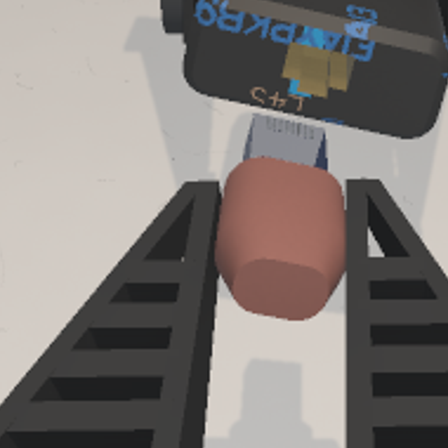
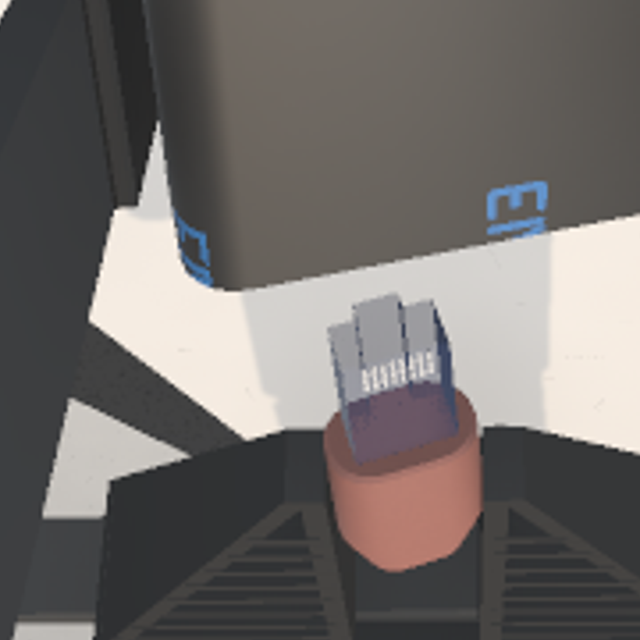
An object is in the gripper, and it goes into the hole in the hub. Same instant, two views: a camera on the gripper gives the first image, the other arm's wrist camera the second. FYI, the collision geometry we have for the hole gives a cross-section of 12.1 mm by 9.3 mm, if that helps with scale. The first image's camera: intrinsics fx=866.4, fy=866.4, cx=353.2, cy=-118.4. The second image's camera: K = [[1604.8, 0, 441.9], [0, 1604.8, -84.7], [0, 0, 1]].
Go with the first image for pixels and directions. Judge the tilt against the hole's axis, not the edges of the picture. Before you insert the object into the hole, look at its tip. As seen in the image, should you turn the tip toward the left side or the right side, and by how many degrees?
The right side, 4 degrees
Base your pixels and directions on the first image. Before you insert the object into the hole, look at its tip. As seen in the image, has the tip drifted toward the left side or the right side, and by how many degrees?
The left side, 4 degrees
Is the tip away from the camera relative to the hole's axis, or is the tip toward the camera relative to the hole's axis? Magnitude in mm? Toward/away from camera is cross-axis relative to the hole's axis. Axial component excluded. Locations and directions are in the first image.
away, 2.7 mm
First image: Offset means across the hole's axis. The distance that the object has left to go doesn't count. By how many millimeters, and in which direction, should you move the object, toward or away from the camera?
2.7 mm toward the camera
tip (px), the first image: [284, 138]
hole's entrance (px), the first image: [318, 66]
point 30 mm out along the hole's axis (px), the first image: [310, 158]
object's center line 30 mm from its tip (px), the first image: [281, 267]
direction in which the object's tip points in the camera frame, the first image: [-0.06, -0.26, 0.96]
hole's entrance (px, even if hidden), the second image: [429, 200]
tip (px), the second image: [387, 333]
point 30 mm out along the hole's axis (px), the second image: [433, 409]
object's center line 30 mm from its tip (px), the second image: [411, 513]
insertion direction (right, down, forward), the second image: [-0.01, -0.84, -0.54]
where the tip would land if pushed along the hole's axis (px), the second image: [382, 185]
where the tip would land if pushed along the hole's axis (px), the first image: [293, 77]
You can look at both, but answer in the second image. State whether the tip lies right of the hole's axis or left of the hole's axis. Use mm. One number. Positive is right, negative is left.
-4.6
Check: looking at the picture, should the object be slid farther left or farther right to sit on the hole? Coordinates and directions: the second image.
Farther right
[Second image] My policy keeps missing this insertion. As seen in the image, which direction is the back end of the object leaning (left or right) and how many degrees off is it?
Right, 4 degrees
